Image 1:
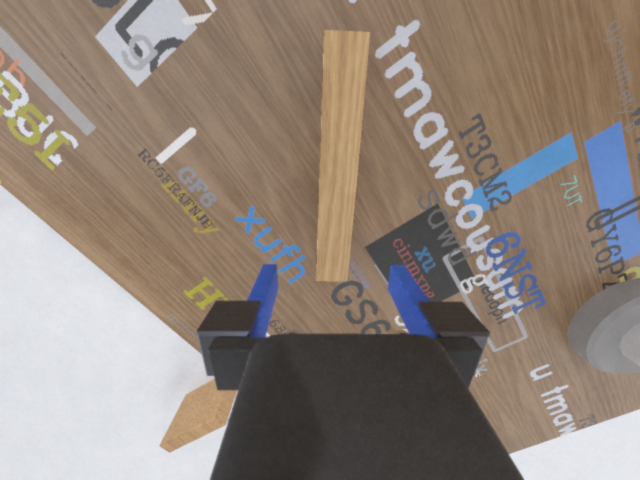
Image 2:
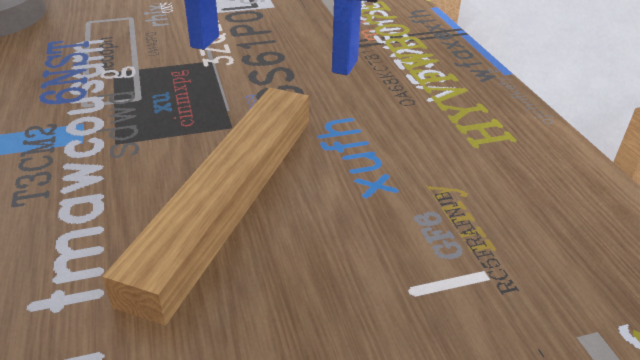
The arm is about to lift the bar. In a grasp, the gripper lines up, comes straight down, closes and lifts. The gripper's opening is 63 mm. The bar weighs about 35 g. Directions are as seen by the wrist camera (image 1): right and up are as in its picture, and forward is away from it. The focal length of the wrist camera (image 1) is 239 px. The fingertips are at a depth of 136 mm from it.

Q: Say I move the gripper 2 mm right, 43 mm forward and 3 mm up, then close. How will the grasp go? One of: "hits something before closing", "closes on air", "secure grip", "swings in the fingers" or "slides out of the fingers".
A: secure grip

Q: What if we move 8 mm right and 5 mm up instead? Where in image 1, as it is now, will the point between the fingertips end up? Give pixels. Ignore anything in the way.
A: (348, 267)

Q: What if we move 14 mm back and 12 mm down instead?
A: (335, 305)

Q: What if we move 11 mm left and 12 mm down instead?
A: (314, 298)

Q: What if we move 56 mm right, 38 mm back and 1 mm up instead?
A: (475, 289)

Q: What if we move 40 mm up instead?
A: (333, 207)

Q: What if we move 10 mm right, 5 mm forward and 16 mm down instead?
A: (349, 303)

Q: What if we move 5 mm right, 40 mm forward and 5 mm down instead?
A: (336, 275)

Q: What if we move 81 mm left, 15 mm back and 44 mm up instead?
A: (175, 194)
